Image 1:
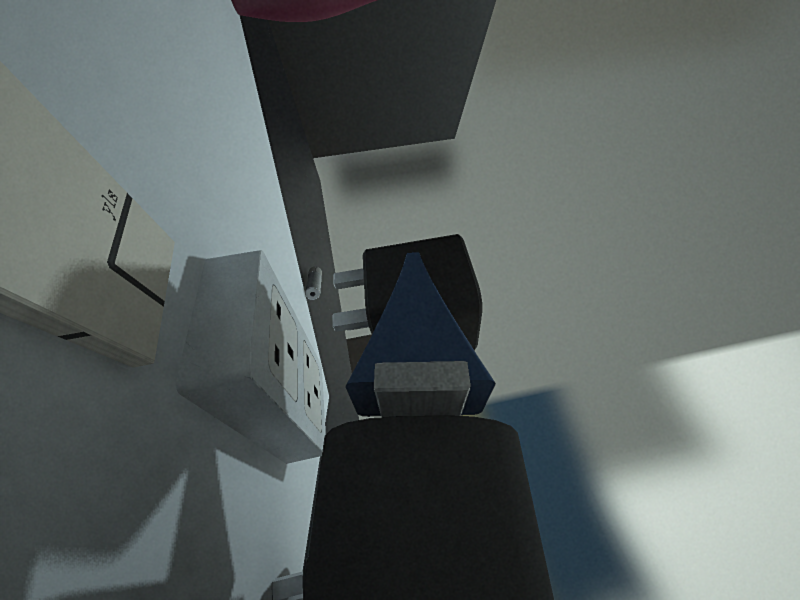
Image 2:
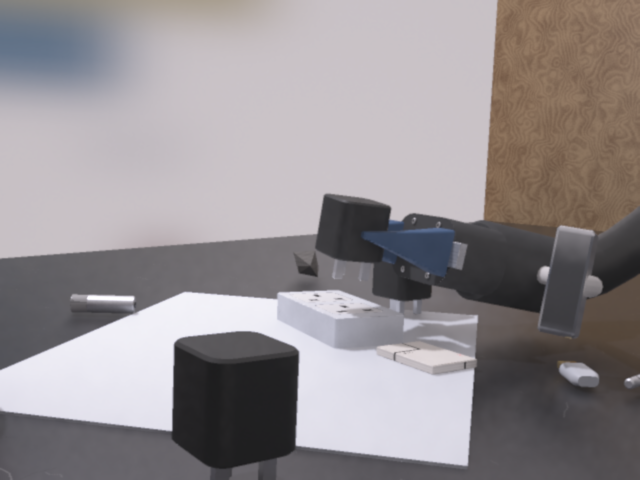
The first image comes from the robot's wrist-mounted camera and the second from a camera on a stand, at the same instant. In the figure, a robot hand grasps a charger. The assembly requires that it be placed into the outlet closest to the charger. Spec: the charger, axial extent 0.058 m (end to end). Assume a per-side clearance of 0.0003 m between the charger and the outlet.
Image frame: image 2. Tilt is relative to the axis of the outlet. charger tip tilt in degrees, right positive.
-7
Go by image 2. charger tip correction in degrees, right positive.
7
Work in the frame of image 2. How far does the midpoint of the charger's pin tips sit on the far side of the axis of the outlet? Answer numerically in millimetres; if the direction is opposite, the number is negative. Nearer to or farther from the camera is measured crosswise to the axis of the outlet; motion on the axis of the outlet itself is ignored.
-7
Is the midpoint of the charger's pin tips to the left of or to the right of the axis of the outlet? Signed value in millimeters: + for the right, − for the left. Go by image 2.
-5
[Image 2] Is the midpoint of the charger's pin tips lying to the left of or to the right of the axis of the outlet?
left
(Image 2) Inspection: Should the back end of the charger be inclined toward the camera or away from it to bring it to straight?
The back end should be inclined 2° away from the camera.
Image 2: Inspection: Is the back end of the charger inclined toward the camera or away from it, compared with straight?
The back end is inclined 2° toward the camera.
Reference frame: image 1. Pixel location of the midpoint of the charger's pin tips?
(340, 313)
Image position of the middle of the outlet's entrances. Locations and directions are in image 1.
(285, 343)
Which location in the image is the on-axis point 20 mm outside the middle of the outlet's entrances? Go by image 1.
(331, 334)
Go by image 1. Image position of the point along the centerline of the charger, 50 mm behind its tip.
(451, 295)
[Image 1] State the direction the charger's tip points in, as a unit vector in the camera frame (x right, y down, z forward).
[-0.99, 0.16, 0.03]
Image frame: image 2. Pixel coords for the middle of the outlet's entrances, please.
(348, 308)
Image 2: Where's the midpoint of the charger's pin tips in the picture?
(344, 276)
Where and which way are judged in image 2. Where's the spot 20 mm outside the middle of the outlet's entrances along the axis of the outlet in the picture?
(350, 282)
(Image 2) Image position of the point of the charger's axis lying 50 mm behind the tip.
(355, 209)
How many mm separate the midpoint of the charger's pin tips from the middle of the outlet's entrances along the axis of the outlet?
25 mm
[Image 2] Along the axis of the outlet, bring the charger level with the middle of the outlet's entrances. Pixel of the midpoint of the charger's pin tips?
(342, 309)
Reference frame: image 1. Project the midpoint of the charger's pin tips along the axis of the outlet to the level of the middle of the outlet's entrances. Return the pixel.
(282, 324)
